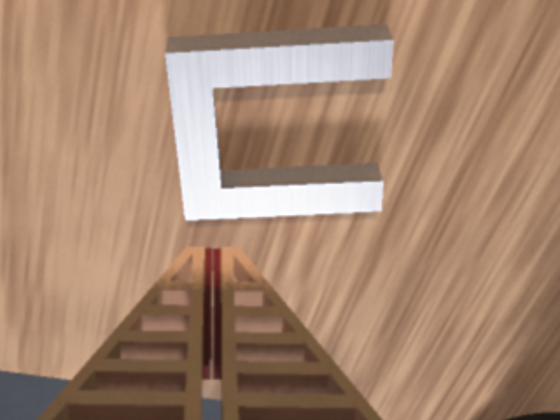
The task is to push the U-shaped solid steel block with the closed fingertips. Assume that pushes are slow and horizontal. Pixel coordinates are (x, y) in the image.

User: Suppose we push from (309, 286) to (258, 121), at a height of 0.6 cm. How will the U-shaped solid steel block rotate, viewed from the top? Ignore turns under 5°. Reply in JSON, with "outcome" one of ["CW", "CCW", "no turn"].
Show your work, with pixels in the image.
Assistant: In the image, it goes mostly up.
The center of mass is at (260, 129).
The push's line passes through the center of mass.
Pushing up, through the center of mass, slides it with almost no turn.
Answer: {"outcome": "no turn"}
